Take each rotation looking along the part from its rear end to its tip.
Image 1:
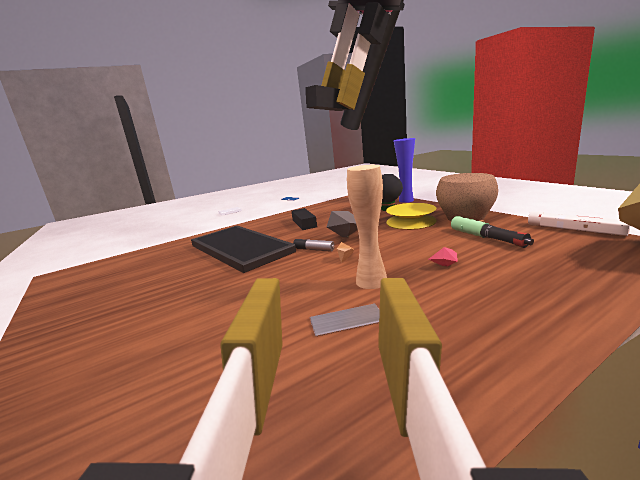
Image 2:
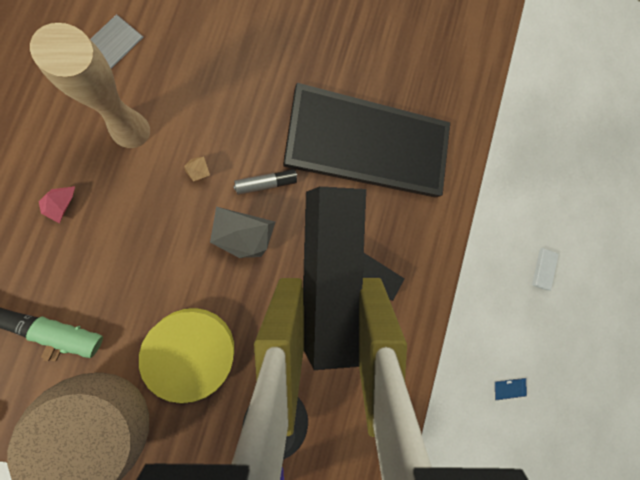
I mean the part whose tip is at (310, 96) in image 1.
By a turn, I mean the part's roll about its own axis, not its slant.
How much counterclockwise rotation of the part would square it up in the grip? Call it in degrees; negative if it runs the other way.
16
